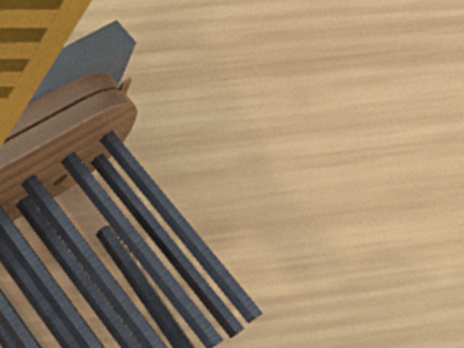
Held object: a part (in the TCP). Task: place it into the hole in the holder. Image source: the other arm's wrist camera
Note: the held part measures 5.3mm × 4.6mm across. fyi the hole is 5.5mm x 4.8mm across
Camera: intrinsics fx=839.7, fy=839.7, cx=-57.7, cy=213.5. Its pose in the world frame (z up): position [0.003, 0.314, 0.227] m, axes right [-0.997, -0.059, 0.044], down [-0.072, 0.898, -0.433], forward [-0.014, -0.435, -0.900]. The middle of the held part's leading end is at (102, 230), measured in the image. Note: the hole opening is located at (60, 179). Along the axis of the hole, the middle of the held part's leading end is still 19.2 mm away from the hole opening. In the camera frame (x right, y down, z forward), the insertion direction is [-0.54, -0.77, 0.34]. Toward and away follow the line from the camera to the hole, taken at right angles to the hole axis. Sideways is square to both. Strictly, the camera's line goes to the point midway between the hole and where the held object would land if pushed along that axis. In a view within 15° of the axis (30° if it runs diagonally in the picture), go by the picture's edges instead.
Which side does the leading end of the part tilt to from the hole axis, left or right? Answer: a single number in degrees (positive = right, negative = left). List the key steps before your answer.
Leading end at (102, 230)
30 mm back along its center line: (163, 318)
If it were straight, that would be at (169, 316)
The difference has a component of 6.0 px left
At about 3.77 px/mm, that's 6.0 / 3.77 = 1.6 mm
Its rear end leans asin(1.6 / 30) = 3° that way, so its leading end points right
=> 3
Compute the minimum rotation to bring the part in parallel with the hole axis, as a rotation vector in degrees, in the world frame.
[-3, -2, 5]
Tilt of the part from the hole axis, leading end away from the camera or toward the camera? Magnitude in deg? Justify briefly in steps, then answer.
If it were straight, the part would be seen about 77° from end-on
It's seen about 72° from end-on
Its rear end leans 77 - 72 = 5° toward the camera, so its leading end points away from the camera
=> Away, 5°
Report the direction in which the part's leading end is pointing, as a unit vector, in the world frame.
[0.51, -0.86, -0.06]
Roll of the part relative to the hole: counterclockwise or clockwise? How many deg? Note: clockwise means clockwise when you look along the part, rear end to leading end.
Hard to tell from this view: somewhere between 11° clockwise and 30° counterclockwise. I'd look again from closer, or from another side.
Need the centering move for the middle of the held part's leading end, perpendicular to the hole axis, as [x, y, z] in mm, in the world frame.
[0.6, 0.4, 0.0]
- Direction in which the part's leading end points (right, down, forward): [-0.46, -0.78, 0.42]
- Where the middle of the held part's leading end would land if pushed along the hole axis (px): (62, 178)
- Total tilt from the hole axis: 6°
